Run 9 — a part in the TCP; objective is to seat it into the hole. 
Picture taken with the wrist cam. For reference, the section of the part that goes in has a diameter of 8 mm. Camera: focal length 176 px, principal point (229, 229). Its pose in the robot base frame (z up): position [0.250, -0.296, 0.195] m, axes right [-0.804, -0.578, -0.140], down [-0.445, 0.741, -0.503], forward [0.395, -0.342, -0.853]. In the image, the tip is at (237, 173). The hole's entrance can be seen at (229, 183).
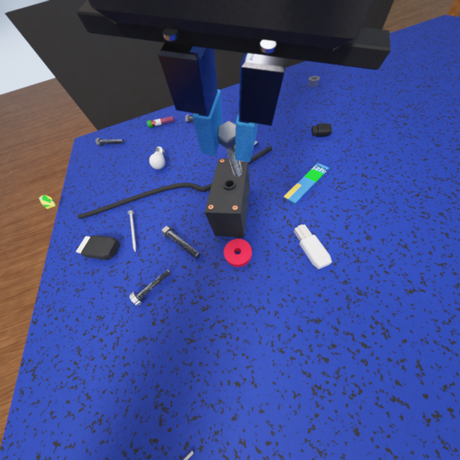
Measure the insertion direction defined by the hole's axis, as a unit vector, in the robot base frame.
[0.00, 0.00, -1.00]
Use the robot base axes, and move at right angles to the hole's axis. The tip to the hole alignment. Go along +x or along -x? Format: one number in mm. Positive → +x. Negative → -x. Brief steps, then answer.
Move right ≈ -9.6 mm, along [-0.75, -0.67, 0.00]
Move to the far side ≈ 4.1 mm, along [0.67, -0.75, 0.00]
x: -9.6 × -0.75 + 4.1 × 0.67 = 9.9 mm
=> 9.9
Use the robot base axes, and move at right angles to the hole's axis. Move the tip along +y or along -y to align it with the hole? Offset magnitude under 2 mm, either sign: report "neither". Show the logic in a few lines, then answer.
Move right ≈ -9.6 mm, along [-0.75, -0.67, 0.00]
Move to the far side ≈ 4.1 mm, along [0.67, -0.75, 0.00]
y: -9.6 × -0.67 + 4.1 × -0.75 = 3.4 mm
=> +y
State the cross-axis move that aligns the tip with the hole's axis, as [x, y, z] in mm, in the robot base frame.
[9.9, 3.3, 0.0]
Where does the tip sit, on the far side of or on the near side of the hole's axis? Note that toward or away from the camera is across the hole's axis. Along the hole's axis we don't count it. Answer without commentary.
near side
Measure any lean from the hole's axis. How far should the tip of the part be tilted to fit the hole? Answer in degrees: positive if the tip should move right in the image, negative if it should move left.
-4°
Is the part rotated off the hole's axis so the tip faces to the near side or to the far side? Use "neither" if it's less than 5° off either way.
far side
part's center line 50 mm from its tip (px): (229, 138)
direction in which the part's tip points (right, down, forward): [0.15, 0.13, 0.98]
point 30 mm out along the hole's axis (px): (224, 157)
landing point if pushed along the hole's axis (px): (239, 184)
